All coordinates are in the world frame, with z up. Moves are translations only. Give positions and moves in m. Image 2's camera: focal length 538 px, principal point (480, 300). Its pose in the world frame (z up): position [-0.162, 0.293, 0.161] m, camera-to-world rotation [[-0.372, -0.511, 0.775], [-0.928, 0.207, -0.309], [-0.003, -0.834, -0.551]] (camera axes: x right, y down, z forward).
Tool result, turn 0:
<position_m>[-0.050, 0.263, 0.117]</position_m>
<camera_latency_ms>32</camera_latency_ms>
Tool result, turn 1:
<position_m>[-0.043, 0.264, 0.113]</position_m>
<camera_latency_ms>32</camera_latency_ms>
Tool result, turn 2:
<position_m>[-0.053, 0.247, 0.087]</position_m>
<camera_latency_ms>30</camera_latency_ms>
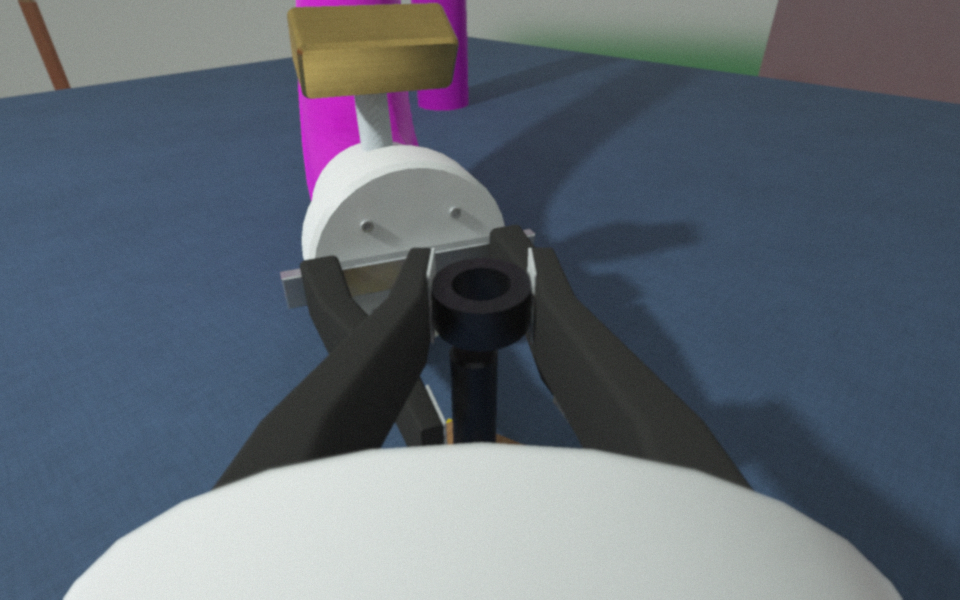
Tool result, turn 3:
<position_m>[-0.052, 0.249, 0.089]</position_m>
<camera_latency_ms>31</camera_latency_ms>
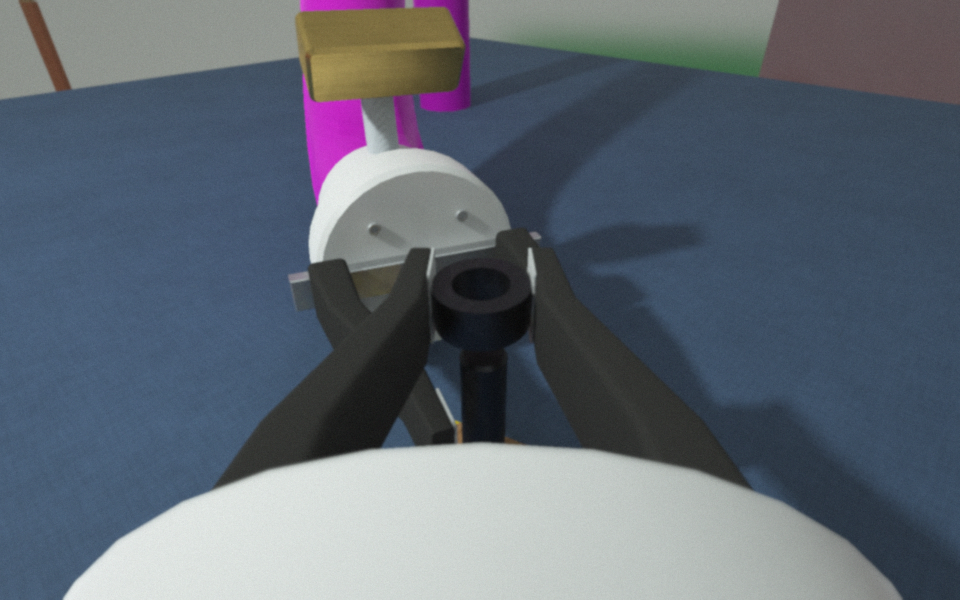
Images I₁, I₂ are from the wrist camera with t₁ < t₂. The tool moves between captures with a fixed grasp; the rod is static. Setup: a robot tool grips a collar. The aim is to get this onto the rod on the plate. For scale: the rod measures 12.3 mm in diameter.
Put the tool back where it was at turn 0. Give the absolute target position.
[-0.050, 0.263, 0.117]
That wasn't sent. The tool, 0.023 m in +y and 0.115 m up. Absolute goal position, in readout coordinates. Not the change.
[-0.052, 0.272, 0.204]
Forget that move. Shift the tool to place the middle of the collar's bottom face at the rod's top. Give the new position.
[-0.054, 0.249, 0.080]
